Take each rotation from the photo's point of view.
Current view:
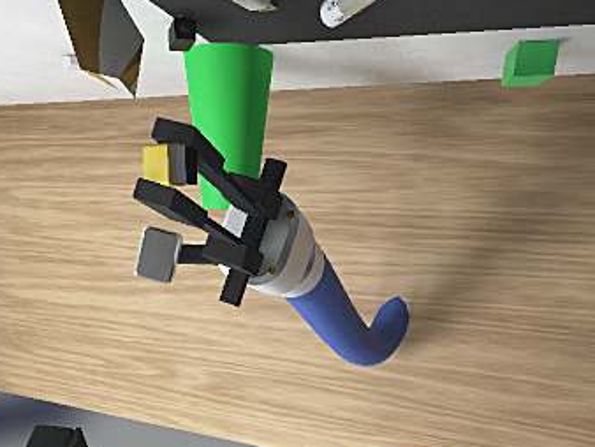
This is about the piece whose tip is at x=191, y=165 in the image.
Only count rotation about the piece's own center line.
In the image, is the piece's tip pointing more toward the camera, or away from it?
Toward
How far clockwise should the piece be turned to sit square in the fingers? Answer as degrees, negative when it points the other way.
22
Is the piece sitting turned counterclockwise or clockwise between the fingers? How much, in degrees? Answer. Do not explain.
Counterclockwise, 22°
